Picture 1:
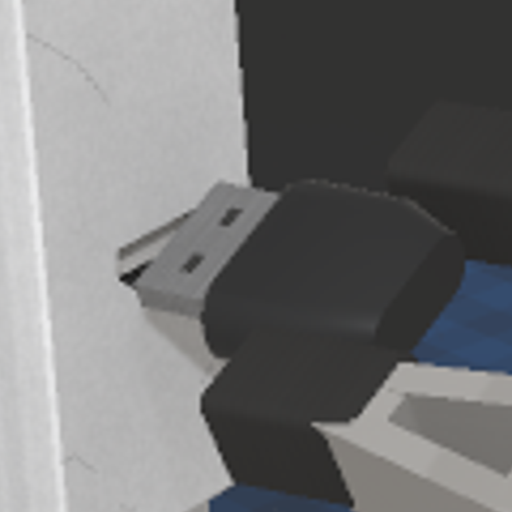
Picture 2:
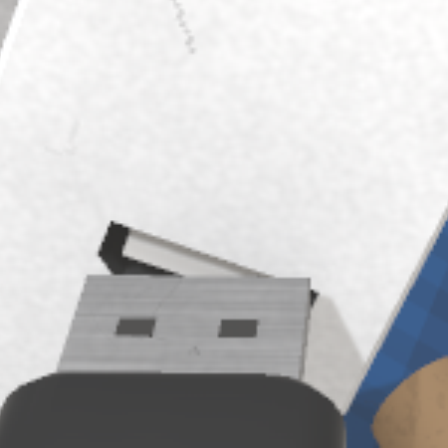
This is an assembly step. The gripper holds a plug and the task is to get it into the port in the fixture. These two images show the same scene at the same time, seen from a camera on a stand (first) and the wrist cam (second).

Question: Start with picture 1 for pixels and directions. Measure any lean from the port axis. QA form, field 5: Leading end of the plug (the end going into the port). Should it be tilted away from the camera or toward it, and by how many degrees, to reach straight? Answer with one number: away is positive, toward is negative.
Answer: 2°
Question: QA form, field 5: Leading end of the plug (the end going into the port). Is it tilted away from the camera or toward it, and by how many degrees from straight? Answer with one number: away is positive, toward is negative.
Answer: -2°
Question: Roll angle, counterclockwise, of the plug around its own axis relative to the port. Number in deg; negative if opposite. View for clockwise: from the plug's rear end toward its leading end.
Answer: 22
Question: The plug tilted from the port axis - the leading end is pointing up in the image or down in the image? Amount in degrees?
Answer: up, 1°
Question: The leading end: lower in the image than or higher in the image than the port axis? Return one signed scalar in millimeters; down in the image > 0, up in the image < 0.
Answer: 0
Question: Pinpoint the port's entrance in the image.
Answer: [168, 247]
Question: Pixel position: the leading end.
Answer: [180, 249]
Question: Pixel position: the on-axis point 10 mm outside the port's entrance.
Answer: [254, 264]
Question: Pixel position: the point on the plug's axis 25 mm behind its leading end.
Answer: [405, 299]
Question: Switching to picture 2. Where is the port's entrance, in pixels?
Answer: [204, 283]
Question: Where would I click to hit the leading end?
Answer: [201, 300]
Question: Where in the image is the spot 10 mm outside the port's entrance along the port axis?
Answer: [172, 413]
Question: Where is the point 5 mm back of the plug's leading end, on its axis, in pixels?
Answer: [187, 365]
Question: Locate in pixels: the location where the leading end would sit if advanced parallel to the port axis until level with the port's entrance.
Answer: [205, 284]
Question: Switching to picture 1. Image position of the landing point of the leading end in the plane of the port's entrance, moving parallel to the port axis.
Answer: [168, 247]
